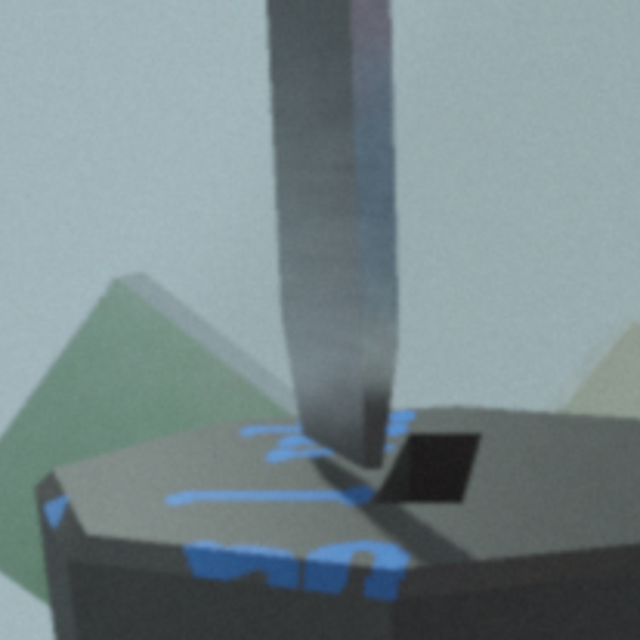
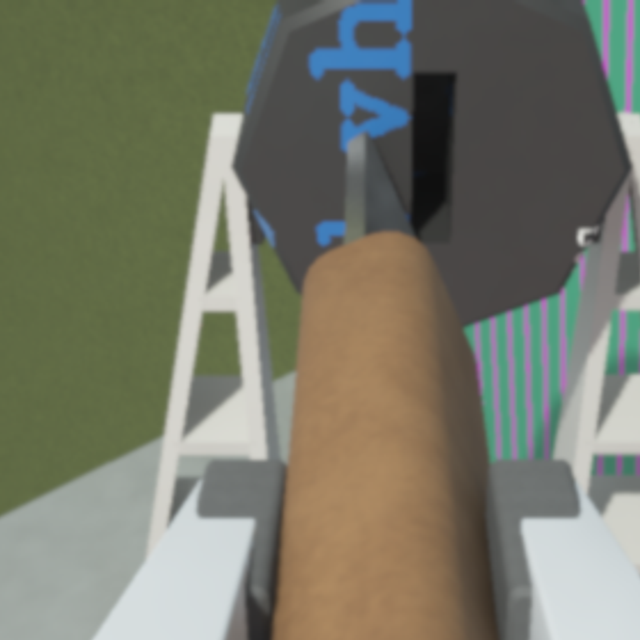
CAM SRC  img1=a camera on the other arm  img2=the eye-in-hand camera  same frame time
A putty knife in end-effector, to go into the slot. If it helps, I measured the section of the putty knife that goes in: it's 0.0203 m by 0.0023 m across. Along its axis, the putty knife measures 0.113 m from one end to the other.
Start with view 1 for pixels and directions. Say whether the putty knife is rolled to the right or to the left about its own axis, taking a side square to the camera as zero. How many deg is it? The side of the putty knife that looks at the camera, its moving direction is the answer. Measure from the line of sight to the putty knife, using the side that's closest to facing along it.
15° right
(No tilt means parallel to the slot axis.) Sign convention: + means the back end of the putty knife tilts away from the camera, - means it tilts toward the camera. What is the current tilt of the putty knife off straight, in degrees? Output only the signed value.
+2
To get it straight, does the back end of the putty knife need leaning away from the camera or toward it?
Toward the camera
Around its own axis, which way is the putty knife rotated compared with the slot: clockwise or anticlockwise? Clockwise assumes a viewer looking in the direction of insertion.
Anticlockwise
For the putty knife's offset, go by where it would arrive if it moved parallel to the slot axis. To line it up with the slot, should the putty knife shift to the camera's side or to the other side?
the other side
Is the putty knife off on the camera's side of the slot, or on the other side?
the camera's side
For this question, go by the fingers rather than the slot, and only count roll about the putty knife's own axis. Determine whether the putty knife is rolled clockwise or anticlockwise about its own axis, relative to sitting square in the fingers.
Anticlockwise
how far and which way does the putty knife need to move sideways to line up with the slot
6.2 mm right
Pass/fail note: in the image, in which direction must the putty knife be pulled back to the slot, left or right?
Right
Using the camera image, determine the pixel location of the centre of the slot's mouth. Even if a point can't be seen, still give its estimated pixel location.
(433, 464)
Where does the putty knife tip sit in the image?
(339, 451)
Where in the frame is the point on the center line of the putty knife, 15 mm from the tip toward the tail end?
(331, 212)
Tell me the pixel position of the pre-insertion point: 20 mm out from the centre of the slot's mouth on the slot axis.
(423, 151)
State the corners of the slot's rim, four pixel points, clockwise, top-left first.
(408, 433), (483, 433), (463, 503), (371, 503)
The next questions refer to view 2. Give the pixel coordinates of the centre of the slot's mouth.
(432, 161)
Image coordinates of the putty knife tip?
(387, 185)
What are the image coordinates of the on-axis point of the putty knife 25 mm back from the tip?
(390, 271)
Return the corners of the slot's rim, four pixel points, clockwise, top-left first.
(412, 72), (456, 72), (450, 243), (410, 243)
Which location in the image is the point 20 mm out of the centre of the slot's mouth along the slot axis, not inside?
(437, 232)
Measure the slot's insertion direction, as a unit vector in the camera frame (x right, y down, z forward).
[0.00, -0.66, 0.75]
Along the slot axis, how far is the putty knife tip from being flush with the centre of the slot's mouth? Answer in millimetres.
1.4 mm
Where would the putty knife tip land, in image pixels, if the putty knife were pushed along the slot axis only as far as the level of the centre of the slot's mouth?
(387, 181)
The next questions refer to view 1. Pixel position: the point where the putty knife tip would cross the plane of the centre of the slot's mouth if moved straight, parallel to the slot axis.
(341, 472)
